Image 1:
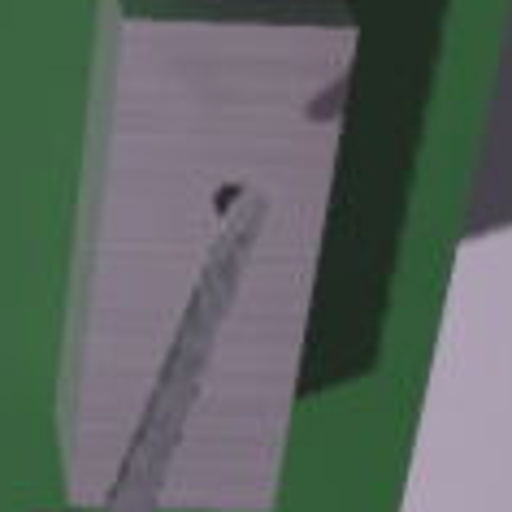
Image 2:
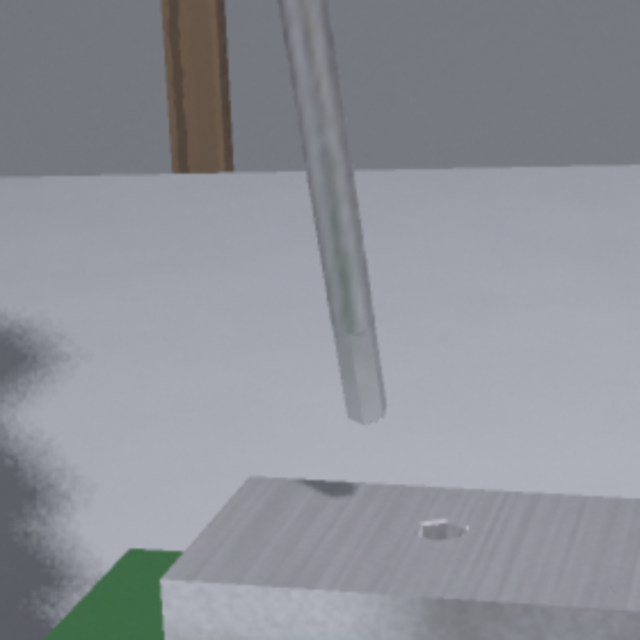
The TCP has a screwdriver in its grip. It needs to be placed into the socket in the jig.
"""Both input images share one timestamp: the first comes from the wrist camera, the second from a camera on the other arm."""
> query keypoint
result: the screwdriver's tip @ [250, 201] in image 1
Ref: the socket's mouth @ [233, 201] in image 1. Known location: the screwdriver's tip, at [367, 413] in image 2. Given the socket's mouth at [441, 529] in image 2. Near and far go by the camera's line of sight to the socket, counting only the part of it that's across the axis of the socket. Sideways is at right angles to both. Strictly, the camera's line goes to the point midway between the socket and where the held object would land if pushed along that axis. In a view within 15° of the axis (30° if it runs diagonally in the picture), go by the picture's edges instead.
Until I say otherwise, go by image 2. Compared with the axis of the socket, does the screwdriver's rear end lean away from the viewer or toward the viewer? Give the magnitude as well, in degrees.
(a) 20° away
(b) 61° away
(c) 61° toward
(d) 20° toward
d
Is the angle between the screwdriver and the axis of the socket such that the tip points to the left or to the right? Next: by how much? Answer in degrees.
Right, 5°
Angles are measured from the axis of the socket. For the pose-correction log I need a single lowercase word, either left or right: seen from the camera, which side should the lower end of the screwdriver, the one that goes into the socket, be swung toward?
left
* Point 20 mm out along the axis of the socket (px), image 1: [267, 301]
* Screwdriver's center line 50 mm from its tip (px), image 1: [139, 479]
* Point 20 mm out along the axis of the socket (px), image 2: [437, 313]
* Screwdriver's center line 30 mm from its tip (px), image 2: [320, 108]
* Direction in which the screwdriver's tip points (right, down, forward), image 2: [0.05, 0.78, 0.62]
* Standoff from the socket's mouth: 10.9 mm
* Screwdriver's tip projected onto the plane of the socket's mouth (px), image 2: [371, 529]
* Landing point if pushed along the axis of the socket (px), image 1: [233, 150]
